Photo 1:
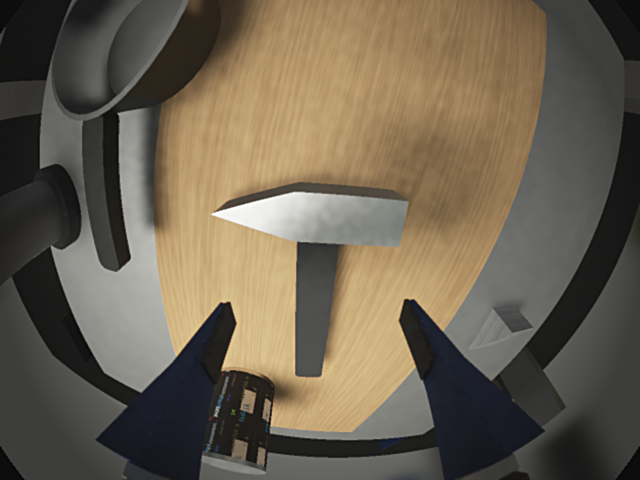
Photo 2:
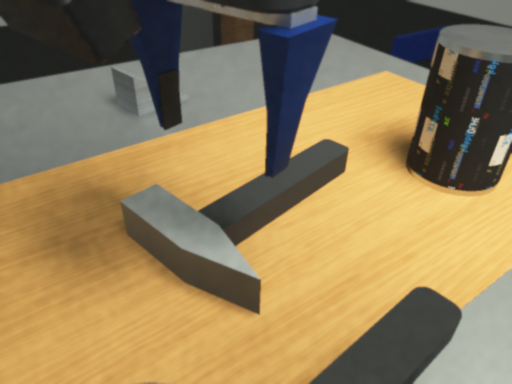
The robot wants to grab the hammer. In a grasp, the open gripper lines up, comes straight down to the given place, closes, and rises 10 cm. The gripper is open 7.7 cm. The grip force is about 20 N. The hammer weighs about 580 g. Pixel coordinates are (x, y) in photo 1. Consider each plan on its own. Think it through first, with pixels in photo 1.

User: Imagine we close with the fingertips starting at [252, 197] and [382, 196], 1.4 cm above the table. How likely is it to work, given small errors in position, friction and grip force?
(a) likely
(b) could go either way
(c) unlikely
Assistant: Way in: a finger hits the hammer at [388, 214].
Answer: c

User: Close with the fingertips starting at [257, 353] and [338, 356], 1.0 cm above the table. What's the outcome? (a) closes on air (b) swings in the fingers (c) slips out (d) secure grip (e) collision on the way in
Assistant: Way in: clear.
The fingers overlap it by 1.1 cm from their tips.
Width at the pads: 2.6 cm
Once gripped, the pads press on it about 5° from head-on.
Weight: about 580 g
Center of mass: [324, 222], 13.4 cm horizontally from the middle of where it's gripped
That's more twist than the pads can resist.
Answer: b
